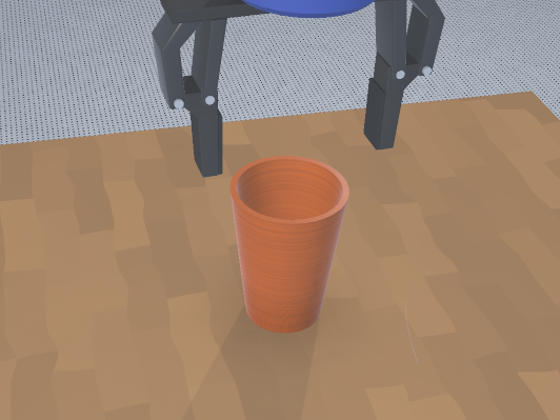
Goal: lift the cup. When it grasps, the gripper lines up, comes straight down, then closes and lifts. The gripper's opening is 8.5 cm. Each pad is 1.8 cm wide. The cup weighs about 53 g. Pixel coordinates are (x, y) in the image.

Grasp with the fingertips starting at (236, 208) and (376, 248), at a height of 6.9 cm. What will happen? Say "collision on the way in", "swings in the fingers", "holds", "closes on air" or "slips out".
collision on the way in
